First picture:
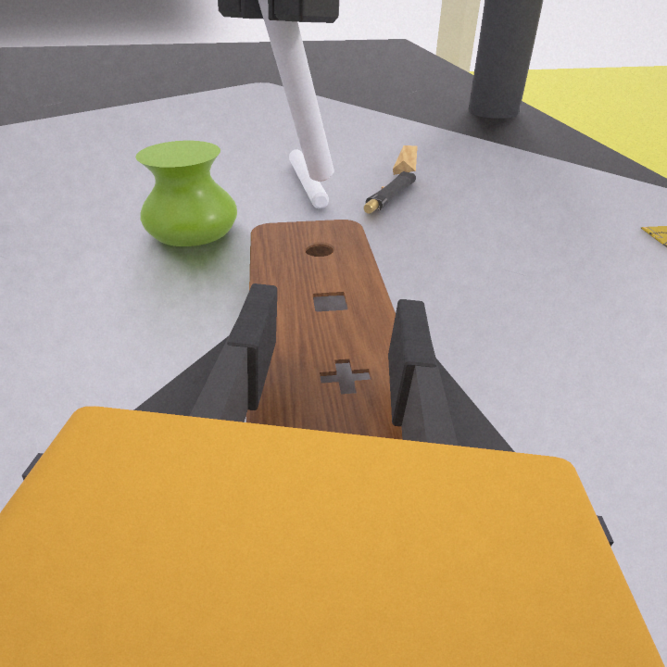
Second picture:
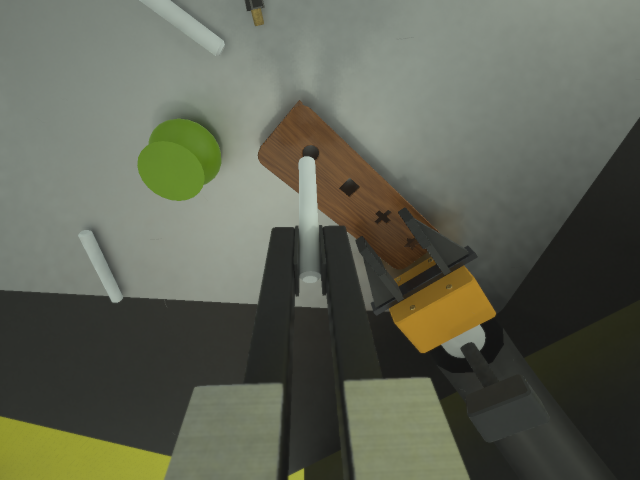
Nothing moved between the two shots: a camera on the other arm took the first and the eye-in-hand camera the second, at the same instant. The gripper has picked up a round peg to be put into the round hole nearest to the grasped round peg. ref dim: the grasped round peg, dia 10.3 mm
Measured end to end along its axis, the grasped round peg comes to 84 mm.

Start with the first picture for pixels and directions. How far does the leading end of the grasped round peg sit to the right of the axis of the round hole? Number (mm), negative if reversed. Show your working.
Tip at (322, 176), round hole at (319, 249)
Gap along the axis ≈ 29.8 mm
Pushed straight in, it lands at (322, 241)
Its miss has a component of 3.7 px right
Scale that way ≈ 2.26 px/mm
Offset = 3.7 / 2.26 = 1.6 mm
Answer: 1.6

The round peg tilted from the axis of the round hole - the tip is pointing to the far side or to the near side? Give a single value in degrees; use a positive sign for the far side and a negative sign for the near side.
14

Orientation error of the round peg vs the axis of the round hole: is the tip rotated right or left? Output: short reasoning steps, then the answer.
Tip at (322, 176)
50 mm back along its center line: (288, 49)
If it were straight, that would be at (321, 35)
The difference has a component of 32.5 px left
At about 2.92 px/mm, that's 32.5 / 2.92 = 11.1 mm
Its back end leans asin(11.1 / 50) = 13° that way, so its tip points right
Answer: right

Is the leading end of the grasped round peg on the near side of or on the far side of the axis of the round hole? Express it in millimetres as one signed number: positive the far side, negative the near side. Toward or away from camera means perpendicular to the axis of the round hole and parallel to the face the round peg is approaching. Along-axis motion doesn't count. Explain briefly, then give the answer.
The first picture: tip at (322, 176), round hole at (319, 249)
The second picture: tip at (306, 161), round hole at (310, 153)
Let g be the gap along the axis, d the offset away from the first picture's camera, and s the offset to the right in the first picture
s ≈ 1.6 mm
In the first picture it looks 29.7 mm out along the axis: 0.88 g + 0.47 d = 29.7
In the second picture it looks 4.2 mm out along the axis: 0.35 g - 0.76 d - 0.55 s = 4.2
Solving: g = 30.0 mm, d = 7.1 mm
Answer: 7.1

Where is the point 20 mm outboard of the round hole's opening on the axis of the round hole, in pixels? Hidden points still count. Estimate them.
(318, 205)

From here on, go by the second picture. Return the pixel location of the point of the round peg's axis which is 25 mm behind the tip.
(307, 189)

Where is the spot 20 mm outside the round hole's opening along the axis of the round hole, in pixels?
(311, 164)

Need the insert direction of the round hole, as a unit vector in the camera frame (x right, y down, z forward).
[-0.05, -0.58, 0.81]

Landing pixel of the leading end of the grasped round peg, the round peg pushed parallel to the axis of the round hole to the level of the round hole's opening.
(305, 145)
